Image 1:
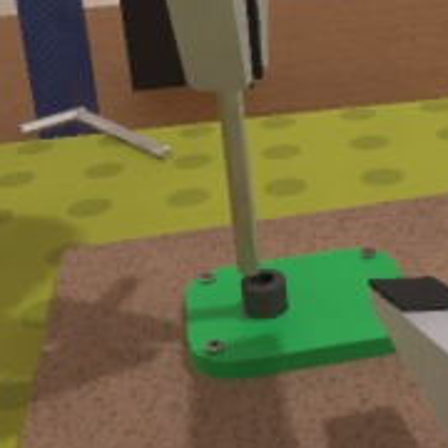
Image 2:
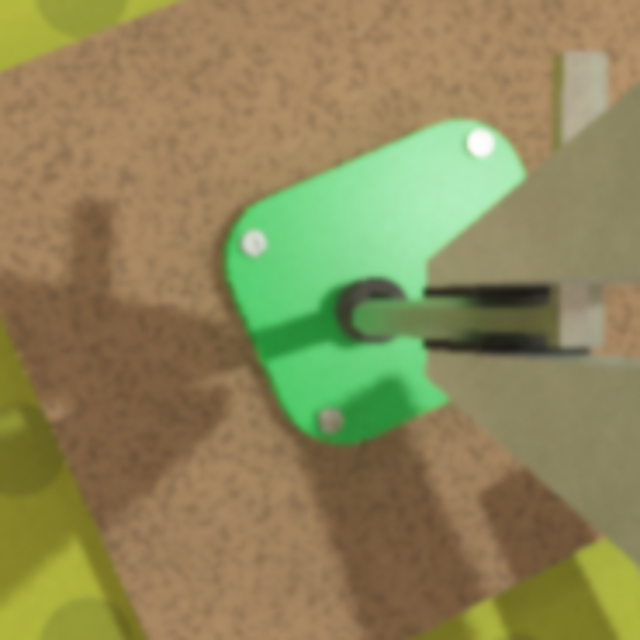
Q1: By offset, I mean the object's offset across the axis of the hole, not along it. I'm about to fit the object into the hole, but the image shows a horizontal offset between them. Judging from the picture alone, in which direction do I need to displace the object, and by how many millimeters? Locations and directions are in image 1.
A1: Right, 2.8 mm.
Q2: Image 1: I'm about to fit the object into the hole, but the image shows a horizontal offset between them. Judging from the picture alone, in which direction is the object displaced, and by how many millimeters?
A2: Left, 2.8 mm.
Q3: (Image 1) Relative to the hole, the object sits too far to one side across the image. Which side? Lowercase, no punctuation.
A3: left
